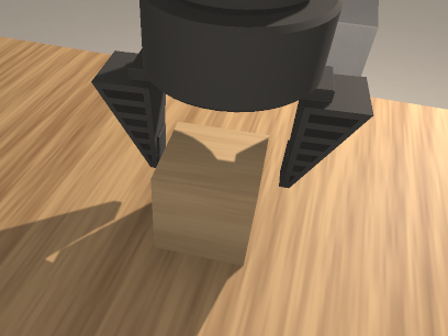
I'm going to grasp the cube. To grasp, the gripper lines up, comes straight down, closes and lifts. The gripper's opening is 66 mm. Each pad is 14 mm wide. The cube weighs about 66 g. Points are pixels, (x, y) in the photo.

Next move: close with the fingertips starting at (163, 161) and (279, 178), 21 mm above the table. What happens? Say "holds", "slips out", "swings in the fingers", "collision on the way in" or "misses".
holds
